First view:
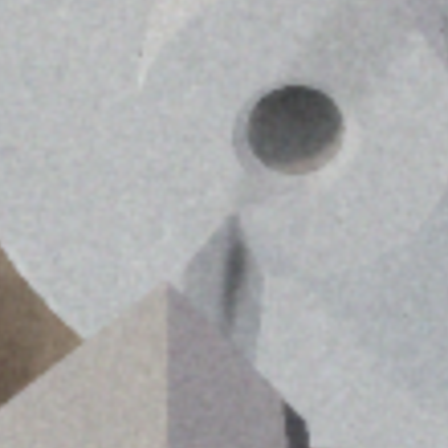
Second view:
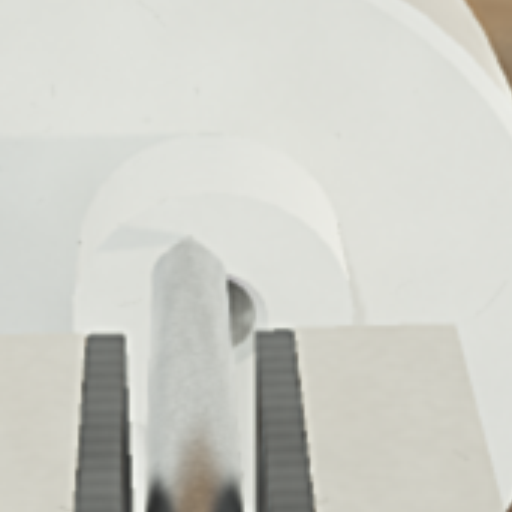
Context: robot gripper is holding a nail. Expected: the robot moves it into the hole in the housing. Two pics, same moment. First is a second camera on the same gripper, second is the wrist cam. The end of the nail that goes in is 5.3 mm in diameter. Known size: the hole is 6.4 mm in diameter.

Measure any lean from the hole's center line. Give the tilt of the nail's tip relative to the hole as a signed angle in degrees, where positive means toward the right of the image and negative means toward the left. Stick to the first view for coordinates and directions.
+4°
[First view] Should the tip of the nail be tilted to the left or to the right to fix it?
The tip should be tilted to the left.
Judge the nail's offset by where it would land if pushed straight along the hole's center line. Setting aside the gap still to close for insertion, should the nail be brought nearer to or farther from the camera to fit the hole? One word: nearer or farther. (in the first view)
nearer
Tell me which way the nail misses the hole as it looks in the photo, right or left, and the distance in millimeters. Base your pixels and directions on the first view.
Left, 4 millimeters
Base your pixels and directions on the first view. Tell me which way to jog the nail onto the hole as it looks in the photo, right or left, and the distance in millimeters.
Right, 4 millimeters
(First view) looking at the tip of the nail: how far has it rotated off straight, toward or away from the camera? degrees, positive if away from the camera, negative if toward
-3°
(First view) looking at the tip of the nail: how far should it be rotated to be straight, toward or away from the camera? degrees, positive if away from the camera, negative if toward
+3°
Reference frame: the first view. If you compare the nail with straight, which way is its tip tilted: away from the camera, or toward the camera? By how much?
Toward the camera, 3 degrees
